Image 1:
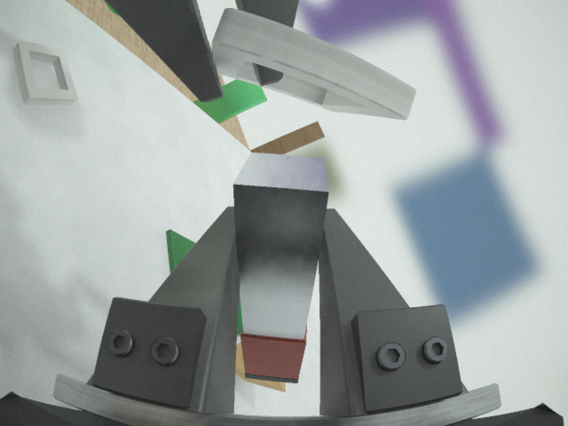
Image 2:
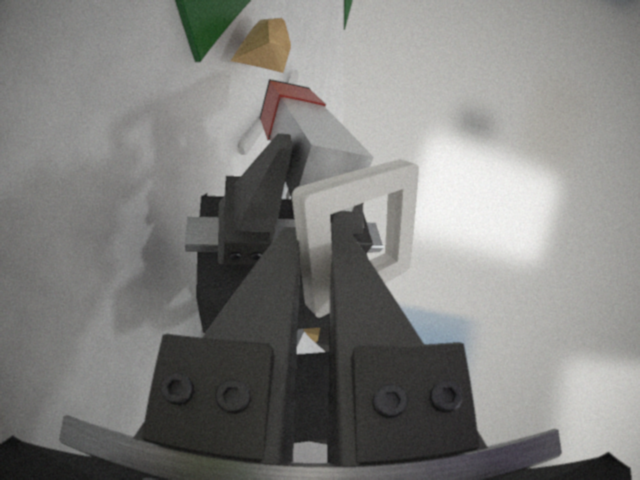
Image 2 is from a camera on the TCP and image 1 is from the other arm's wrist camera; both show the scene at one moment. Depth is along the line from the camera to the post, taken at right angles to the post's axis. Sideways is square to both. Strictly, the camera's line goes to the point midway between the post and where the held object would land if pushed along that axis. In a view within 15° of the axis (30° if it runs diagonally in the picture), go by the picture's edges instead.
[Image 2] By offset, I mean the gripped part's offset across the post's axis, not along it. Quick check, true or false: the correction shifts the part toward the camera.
True
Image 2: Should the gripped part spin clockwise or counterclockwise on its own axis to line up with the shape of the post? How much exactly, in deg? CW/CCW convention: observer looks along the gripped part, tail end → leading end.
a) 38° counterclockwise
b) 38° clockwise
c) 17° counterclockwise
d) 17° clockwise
d
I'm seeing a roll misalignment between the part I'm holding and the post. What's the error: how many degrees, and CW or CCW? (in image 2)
17° CCW
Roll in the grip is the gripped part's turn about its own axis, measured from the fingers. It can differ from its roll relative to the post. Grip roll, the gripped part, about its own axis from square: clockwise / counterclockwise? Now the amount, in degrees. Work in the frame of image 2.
Counterclockwise, 7°
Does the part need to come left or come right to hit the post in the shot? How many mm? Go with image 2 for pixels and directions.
Right, 2 mm
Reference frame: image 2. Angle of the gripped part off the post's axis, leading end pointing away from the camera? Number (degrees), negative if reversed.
+1
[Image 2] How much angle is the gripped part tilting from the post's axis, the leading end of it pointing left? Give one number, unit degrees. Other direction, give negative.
+20
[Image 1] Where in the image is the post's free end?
(284, 169)
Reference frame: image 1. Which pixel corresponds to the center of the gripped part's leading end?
(293, 87)
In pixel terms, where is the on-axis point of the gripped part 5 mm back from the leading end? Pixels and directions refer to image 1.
(301, 64)
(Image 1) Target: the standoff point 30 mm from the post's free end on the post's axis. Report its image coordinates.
(292, 36)
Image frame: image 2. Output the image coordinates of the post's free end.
(333, 180)
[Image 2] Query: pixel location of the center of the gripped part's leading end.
(355, 232)
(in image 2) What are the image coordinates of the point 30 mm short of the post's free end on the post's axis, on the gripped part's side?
(373, 247)
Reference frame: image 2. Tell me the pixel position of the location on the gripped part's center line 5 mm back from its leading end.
(367, 240)
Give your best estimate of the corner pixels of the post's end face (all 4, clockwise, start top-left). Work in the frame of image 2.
(311, 145), (373, 157), (351, 211), (293, 205)
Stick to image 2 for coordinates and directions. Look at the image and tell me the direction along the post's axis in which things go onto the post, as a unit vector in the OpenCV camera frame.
[-0.26, -0.64, 0.73]
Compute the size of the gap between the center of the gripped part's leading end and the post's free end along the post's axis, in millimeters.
19 mm
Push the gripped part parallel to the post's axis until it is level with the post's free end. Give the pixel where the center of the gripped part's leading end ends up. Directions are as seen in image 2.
(332, 192)
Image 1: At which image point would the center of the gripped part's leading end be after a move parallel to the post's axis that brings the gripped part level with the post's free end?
(287, 176)
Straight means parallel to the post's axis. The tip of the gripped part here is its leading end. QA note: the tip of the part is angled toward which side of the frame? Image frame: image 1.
Left
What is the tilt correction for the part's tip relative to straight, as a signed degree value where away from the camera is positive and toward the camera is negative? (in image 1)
+15°
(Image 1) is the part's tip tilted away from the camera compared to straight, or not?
no
